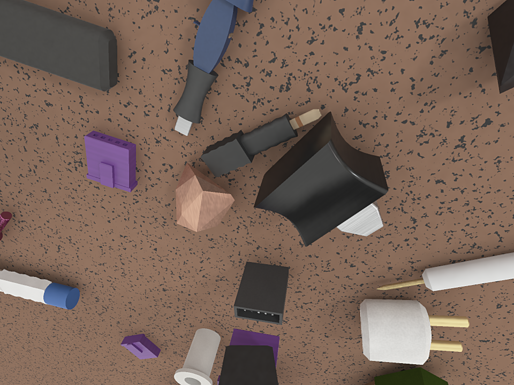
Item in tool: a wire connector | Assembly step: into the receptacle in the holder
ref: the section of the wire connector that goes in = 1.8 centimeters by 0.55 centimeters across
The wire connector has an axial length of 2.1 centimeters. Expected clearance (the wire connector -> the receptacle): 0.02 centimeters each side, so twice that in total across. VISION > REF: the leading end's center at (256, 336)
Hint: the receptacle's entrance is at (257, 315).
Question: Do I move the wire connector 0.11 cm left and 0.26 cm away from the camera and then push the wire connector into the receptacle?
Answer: Not yet. Swing the wire connector's rear end 5 degrees away from the camera, pivoting on its leading end. Then make that move, and push it straight in.
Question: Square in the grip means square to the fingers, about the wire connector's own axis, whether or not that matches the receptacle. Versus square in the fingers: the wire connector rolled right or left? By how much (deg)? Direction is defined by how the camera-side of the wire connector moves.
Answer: 0 degrees
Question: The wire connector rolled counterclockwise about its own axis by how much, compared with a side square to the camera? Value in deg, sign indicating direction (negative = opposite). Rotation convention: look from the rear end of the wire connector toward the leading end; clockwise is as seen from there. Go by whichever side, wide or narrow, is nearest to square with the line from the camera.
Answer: +5
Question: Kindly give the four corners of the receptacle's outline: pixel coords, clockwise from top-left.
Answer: (236, 308), (279, 315), (279, 323), (237, 316)
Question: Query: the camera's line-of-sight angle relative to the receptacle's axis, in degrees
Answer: 58
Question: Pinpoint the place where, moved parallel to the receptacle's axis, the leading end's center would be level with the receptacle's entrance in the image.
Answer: (261, 312)
